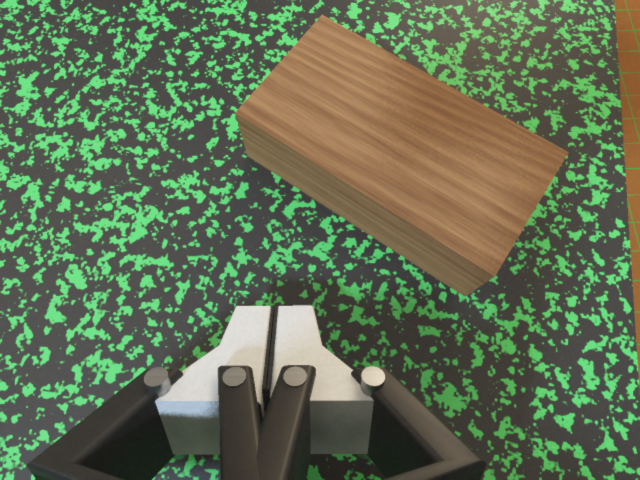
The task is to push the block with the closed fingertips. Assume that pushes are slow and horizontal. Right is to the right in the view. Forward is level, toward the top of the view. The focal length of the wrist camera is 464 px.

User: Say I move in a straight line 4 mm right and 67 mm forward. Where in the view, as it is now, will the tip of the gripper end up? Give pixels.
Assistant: (296, 103)

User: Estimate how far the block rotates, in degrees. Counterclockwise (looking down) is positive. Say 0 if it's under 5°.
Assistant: -24

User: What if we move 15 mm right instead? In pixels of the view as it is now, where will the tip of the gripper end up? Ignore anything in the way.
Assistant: (335, 333)

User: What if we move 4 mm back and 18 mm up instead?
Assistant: (269, 339)

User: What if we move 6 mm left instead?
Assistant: (251, 333)

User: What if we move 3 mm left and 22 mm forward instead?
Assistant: (266, 250)

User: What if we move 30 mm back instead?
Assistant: (272, 465)
